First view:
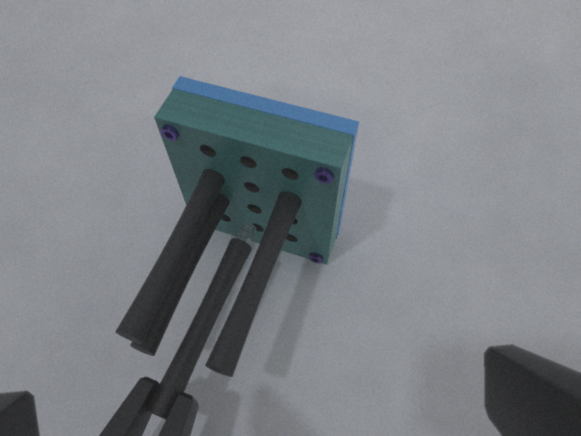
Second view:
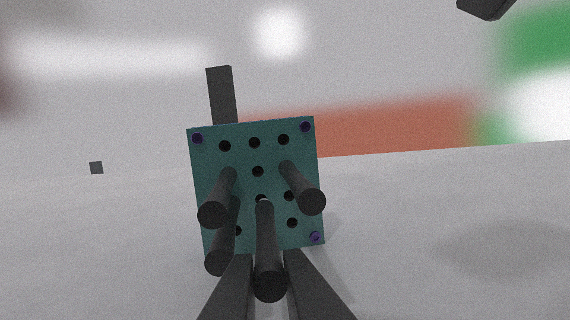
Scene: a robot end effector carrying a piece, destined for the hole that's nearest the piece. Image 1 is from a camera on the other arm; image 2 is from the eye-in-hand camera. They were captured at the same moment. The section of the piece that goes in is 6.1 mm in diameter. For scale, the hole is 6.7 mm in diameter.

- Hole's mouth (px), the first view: (254, 208)
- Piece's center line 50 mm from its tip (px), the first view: (195, 338)
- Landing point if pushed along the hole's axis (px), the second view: (263, 199)
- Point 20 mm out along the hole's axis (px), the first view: (236, 248)
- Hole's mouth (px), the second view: (261, 199)
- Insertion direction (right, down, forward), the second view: [-0.11, -0.12, 0.99]
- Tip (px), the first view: (250, 226)
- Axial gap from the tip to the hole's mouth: 9 mm
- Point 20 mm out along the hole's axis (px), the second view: (262, 210)
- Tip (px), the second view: (264, 203)

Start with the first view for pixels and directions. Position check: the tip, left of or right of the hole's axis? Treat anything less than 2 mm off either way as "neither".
neither
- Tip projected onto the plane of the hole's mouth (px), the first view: (257, 209)

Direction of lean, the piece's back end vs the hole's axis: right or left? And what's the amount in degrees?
Left, 1°
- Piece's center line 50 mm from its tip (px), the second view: (266, 243)
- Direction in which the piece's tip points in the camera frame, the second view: [-0.08, -0.13, 0.99]

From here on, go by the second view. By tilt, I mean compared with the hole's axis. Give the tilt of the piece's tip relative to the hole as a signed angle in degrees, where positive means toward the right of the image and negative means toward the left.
+2°

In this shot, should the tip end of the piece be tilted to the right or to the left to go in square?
It should be tilted to the left.
